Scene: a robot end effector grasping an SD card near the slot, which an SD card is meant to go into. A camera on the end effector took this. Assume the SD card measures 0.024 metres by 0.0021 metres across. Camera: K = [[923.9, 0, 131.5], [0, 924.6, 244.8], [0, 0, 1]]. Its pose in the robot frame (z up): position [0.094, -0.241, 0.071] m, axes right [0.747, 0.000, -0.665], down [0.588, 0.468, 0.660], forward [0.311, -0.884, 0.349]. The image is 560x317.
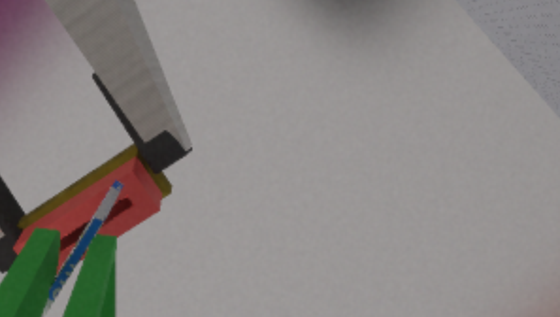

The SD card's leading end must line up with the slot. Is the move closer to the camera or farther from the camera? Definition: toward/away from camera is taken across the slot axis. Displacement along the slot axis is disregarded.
Farther
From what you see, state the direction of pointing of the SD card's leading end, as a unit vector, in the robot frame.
[0.21, -0.97, 0.08]
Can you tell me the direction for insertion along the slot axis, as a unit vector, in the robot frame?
[0.15, -0.99, 0.07]
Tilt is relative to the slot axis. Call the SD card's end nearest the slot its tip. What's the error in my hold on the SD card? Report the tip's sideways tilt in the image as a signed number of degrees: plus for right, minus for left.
3°
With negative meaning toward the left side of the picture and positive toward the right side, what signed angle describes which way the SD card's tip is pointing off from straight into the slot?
+3°
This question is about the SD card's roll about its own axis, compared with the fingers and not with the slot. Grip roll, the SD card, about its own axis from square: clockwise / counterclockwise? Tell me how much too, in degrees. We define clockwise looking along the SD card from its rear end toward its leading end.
Clockwise, 26°
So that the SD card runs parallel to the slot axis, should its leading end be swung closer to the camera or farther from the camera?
Closer
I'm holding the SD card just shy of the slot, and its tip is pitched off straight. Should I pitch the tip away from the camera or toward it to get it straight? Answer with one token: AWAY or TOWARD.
TOWARD
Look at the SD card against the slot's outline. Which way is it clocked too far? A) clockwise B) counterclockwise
B
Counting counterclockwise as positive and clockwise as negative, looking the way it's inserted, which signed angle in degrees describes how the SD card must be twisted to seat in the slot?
-24°
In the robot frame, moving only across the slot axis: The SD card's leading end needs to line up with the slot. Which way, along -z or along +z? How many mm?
+z, 1.8 mm
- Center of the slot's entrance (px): (85, 229)
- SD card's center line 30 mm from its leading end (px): (69, 266)
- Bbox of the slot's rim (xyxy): [38, 196, 133, 262]
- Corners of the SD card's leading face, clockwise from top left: (115, 179), (124, 184), (69, 271), (61, 267)
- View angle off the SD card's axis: 17°
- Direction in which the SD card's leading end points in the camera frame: [0.11, -0.28, 0.95]
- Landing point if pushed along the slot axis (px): (92, 225)
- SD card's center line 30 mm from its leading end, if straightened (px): (74, 274)
